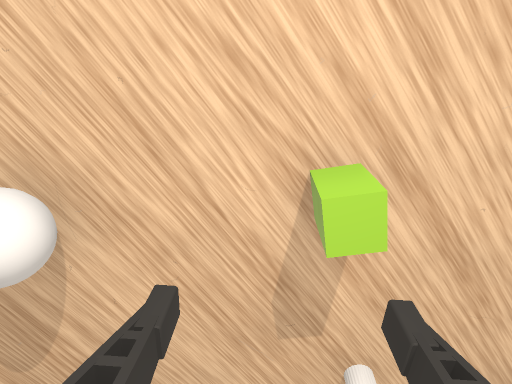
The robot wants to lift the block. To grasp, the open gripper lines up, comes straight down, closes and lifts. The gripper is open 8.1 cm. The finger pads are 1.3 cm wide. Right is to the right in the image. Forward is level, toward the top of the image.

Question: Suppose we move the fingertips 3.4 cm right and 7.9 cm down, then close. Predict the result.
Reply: It's held firmly, and lifts cleanly.

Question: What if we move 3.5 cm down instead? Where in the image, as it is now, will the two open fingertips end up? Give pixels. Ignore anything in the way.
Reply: (198, 250) and (358, 260)

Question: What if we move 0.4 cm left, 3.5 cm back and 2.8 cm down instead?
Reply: (193, 313) and (346, 323)

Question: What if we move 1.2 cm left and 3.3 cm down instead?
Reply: (173, 253) and (335, 263)
